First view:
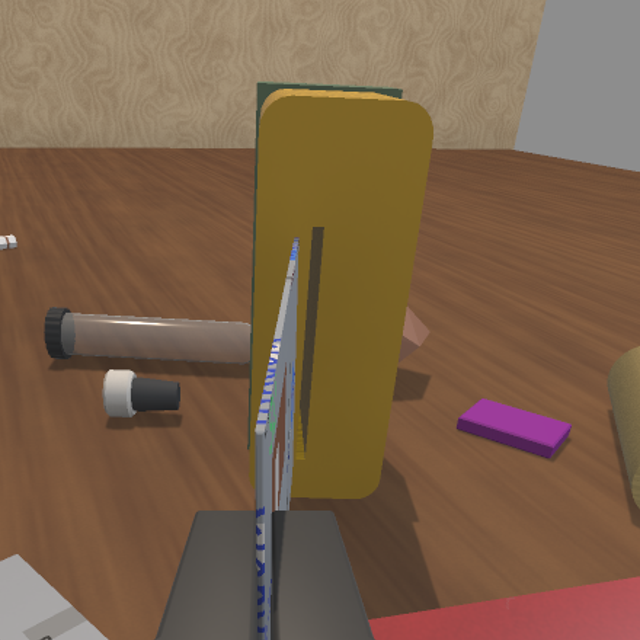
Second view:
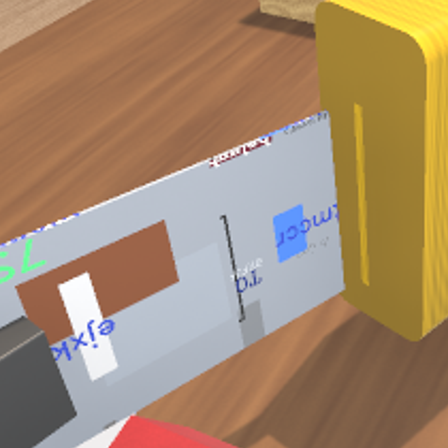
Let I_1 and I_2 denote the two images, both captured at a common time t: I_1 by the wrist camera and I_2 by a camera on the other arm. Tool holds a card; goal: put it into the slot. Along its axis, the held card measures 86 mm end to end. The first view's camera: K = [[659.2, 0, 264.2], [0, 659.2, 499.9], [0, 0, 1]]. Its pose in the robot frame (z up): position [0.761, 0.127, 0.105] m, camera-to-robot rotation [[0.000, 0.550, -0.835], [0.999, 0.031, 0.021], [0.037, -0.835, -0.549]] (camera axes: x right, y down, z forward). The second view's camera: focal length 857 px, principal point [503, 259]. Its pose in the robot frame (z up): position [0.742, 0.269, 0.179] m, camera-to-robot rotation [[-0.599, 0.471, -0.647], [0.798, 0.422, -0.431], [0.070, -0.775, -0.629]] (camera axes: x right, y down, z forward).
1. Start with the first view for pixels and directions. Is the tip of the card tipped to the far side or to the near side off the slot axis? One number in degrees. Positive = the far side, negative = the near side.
1

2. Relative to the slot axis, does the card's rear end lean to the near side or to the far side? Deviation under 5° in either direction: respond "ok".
ok

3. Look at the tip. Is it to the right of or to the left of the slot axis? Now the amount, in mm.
3.7 mm left

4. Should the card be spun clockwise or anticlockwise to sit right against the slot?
clockwise

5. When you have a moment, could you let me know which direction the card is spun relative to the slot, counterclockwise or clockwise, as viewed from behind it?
Counterclockwise

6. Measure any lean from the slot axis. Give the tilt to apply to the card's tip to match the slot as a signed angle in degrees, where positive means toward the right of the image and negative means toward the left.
-5°

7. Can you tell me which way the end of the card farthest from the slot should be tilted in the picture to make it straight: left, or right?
Right
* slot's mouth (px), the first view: [308, 355]
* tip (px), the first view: [293, 365]
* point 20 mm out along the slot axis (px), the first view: [313, 390]
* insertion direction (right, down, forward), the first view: [0.00, -0.55, 0.84]
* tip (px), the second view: [336, 206]
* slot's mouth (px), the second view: [361, 201]
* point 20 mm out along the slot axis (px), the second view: [303, 237]
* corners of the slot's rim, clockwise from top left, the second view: [354, 103], [361, 106], [368, 285], [362, 281]
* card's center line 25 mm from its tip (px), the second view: [253, 248]
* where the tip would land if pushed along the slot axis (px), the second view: [351, 197]
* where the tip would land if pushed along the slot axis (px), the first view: [292, 356]
